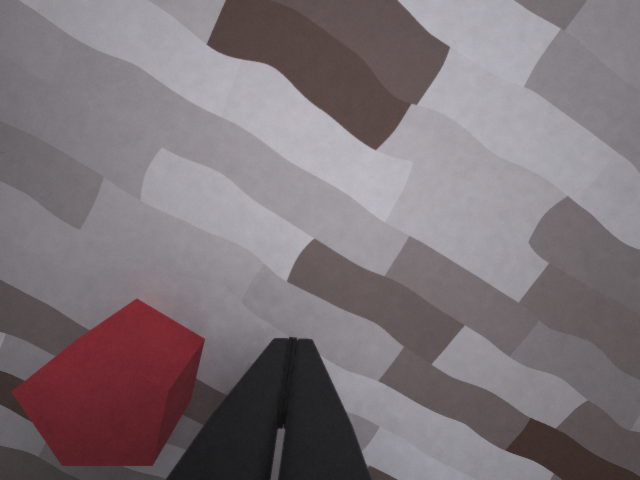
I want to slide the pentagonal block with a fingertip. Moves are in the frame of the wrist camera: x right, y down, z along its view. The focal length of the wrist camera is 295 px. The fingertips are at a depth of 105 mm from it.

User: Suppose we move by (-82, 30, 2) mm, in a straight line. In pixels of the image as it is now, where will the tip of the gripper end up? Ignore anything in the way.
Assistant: (67, 425)

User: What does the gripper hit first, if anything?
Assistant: The pentagonal block

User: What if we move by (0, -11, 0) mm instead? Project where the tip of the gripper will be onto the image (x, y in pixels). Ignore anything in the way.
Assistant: (293, 314)

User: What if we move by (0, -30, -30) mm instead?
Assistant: (282, 267)

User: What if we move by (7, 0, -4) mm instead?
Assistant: (313, 349)

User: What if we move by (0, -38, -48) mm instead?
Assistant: (271, 236)
